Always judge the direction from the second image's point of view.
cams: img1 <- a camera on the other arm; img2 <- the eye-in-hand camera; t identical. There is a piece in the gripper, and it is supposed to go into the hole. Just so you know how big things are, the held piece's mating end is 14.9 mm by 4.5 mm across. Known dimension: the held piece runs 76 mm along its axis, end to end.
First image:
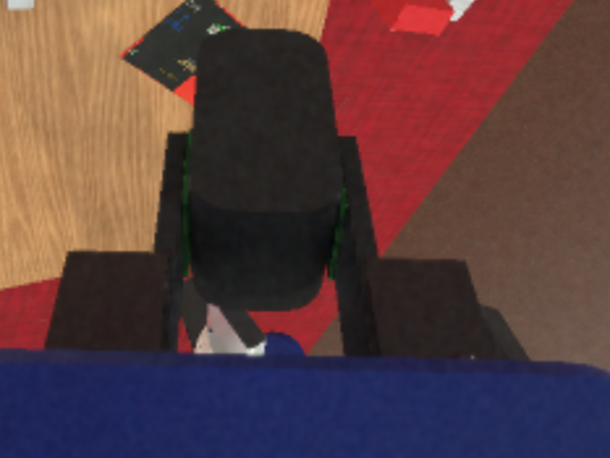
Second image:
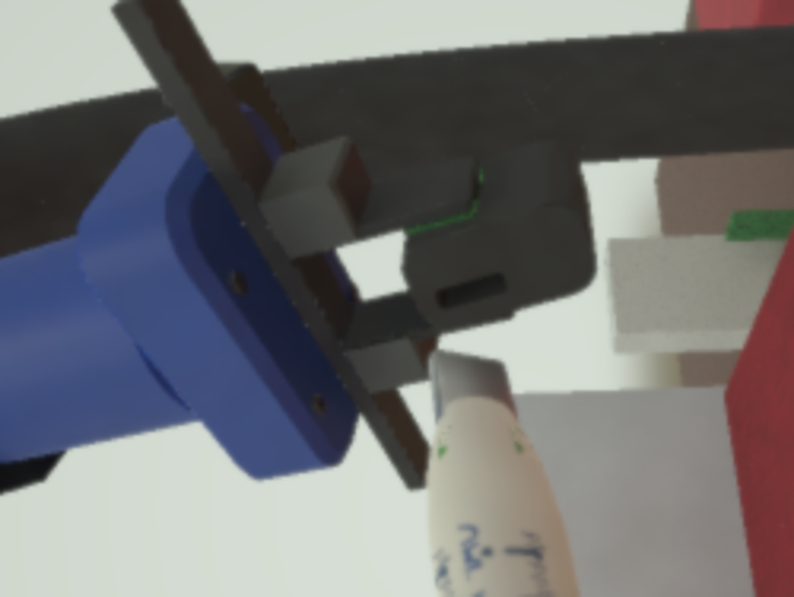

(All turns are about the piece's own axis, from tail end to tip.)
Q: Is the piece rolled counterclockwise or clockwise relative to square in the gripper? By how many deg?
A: Clockwise, 15.9 deg
